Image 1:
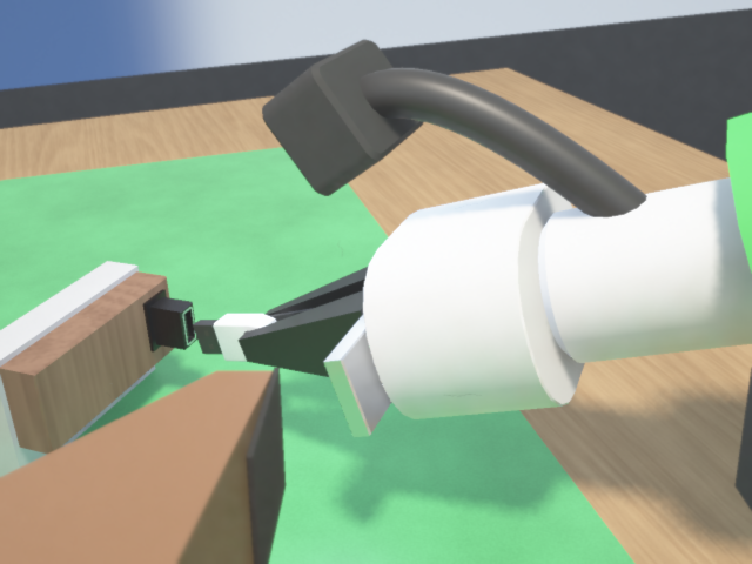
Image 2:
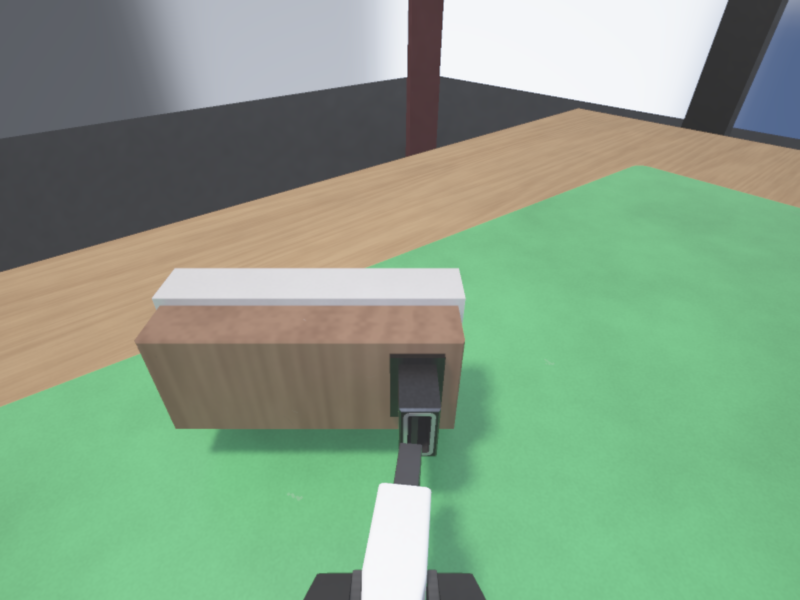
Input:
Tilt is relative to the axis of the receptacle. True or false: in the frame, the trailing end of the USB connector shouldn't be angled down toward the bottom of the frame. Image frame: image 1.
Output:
False

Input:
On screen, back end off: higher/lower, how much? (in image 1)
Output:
Higher, 7°

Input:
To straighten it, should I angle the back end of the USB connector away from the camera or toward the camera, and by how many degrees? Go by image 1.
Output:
Away from the camera, 13 degrees

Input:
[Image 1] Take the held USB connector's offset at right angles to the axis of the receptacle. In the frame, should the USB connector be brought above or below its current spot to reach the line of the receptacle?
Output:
Above
